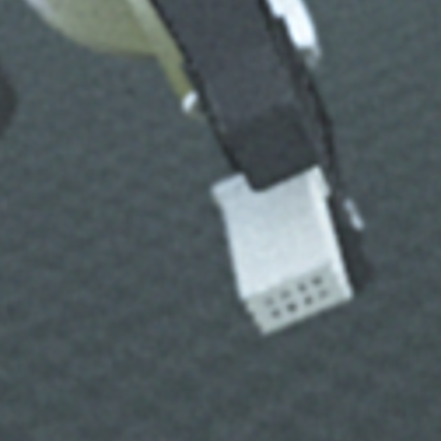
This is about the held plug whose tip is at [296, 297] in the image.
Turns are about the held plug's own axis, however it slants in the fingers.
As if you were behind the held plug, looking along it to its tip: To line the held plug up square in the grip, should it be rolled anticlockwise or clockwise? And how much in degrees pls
2° anticlockwise

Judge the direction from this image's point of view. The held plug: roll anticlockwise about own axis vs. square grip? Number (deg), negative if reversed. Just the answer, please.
+2

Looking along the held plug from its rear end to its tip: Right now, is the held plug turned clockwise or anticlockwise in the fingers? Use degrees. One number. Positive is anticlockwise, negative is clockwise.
-2

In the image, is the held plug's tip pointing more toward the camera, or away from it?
Toward
